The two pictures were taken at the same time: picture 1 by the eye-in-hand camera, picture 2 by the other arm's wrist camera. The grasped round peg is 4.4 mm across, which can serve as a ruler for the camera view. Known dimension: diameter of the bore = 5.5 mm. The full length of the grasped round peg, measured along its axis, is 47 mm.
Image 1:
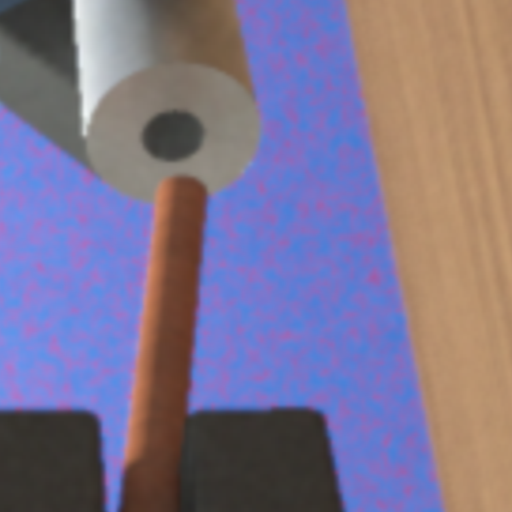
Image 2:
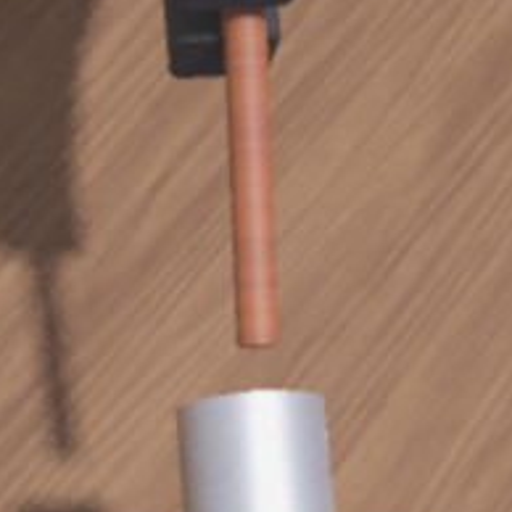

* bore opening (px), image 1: x=173, y=136
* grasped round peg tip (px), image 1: x=182, y=193
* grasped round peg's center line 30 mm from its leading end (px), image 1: x=154, y=452
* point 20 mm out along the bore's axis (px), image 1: x=194, y=288
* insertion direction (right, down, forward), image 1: [-0.01, -0.67, 0.74]
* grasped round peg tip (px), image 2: x=258, y=346
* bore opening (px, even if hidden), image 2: x=249, y=405
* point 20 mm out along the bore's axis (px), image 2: x=233, y=214
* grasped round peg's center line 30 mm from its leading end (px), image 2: x=245, y=49
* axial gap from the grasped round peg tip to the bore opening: 6.1 mm
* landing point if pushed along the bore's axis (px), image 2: x=262, y=405
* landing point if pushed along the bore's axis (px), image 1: x=176, y=150
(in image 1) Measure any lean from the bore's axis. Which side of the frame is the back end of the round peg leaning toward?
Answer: Left
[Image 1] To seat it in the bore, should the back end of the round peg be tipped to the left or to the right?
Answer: right
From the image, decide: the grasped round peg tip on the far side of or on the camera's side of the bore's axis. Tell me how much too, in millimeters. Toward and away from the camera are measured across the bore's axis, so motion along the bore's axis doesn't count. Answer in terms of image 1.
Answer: far side, 1.5 mm
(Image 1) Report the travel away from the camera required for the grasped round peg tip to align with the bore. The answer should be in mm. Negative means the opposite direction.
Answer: -1.5
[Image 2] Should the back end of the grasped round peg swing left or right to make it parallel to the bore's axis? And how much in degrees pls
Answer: left, 2.3°
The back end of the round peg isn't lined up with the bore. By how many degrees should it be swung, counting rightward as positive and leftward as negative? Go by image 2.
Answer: -2.3°
